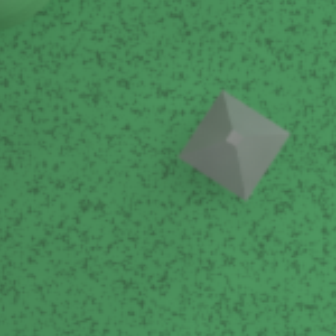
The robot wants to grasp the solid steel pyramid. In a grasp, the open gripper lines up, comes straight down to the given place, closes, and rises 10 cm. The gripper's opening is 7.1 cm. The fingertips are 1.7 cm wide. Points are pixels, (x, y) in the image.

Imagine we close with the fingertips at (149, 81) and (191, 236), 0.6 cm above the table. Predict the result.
The fingers miss it, and close on air.
